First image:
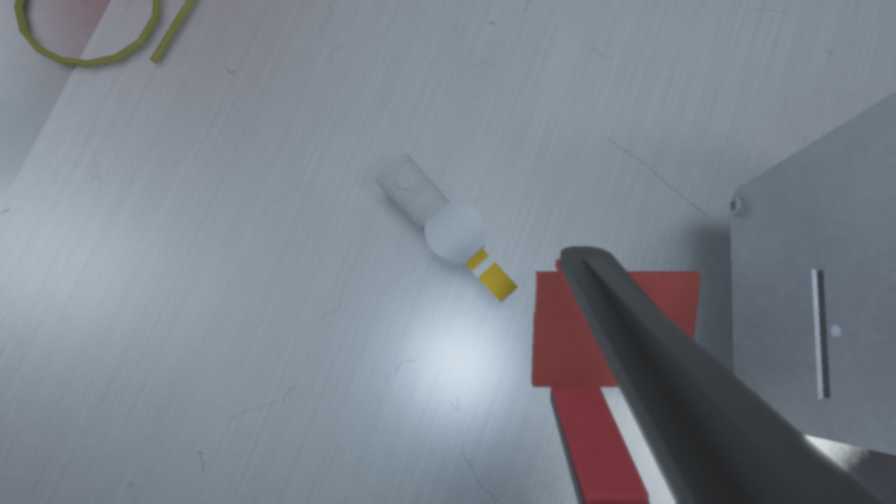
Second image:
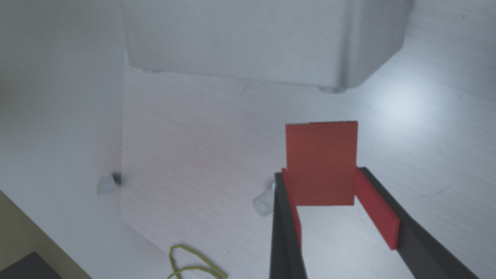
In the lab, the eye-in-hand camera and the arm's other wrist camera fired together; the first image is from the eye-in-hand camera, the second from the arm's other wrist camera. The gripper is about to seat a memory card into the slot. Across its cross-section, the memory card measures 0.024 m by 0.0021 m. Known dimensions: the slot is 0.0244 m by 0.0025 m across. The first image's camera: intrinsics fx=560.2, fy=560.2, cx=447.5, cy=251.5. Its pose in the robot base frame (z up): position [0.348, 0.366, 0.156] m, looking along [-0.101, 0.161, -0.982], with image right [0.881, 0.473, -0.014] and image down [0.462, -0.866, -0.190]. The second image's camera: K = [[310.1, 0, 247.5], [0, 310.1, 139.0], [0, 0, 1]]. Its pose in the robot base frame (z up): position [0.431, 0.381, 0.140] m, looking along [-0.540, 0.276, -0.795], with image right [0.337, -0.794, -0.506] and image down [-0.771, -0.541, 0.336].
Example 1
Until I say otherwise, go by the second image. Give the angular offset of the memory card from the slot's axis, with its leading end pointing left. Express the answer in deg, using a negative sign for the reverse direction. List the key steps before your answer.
Leading end at (320, 122)
30 mm back along its center line: (320, 200)
If it were straight, that would be at (315, 198)
The difference has a component of 5.3 px right
At about 2.76 px/mm, that's 5.3 / 2.76 = 1.9 mm
Its rear end leans asin(1.9 / 30) = 4° that way, so its leading end points left
Final answer: 4

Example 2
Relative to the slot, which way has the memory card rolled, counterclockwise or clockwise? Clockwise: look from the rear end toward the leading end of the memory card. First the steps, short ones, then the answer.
Across its leading end, its midline runs from (285, 123) to (357, 121)
Matched to the slot, that would run from (288, 119) to (357, 125)
So it's rolled about 24° clockwise
Final answer: Clockwise

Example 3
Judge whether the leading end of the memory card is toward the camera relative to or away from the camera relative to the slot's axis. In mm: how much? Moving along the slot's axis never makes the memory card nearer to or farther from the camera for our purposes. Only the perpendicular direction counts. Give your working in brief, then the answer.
The second image: leading end at (320, 122), slot at (318, 56)
The first image: leading end at (693, 329), slot at (820, 332)
Let g be the gap along the axis, d the offset away from the second image's camera, and s the offset to the right in the second image
s ≈ 2.3 mm
In the second image it looks 21.5 mm out along the axis: 0.99 g - 0.13 d = 21.5
In the first image it looks 21.3 mm out along the axis: 0.85 g + 0.52 d + 0.11 s = 21.3
Solving: g = 22.3 mm, d = 4.1 mm
Final answer: Away, 4.1 mm

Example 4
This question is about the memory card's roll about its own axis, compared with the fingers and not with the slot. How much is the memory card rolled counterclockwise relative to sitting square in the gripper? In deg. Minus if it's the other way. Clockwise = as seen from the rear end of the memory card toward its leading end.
6

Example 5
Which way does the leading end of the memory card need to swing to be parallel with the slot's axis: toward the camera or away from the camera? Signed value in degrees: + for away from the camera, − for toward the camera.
-2

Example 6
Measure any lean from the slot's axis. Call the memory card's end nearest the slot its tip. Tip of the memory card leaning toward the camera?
No

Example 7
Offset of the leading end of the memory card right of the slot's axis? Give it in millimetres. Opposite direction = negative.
2.3

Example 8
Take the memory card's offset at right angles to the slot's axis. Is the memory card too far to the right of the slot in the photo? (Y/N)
Y
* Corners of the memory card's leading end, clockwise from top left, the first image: (696, 270), (701, 273), (689, 387), (685, 382)
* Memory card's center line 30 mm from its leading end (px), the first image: (543, 329)
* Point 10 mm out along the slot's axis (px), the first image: (767, 328)
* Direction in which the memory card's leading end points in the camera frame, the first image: [1.00, 0.00, 0.00]
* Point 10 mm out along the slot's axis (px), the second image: (316, 89)
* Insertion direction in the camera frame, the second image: [-0.02, -0.92, -0.38]
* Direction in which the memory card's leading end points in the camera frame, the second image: [-0.07, -0.94, -0.33]
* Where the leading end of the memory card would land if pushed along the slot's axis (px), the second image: (326, 54)
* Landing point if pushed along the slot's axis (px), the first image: (805, 337)

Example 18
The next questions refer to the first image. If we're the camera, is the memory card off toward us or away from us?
away from us

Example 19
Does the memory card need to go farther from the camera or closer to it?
Closer to the camera, by 4.7 mm.
